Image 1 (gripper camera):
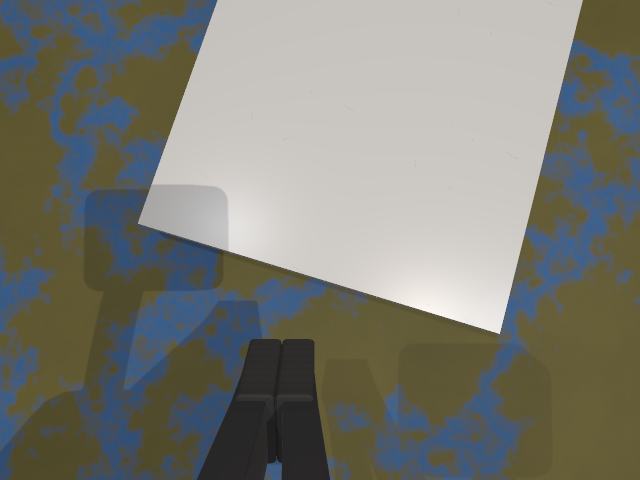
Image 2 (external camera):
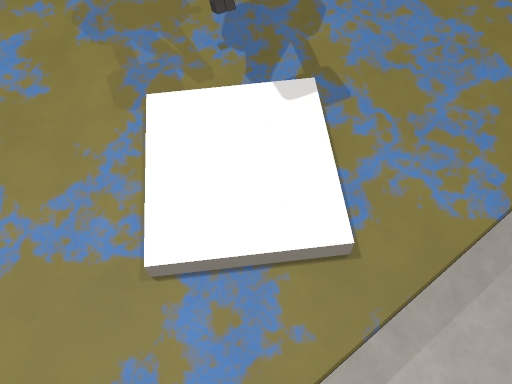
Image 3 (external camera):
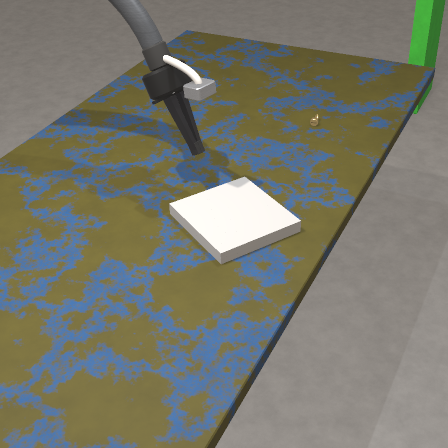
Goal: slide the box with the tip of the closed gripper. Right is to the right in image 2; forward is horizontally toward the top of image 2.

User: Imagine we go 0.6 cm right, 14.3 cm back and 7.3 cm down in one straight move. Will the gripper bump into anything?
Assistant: Yes.
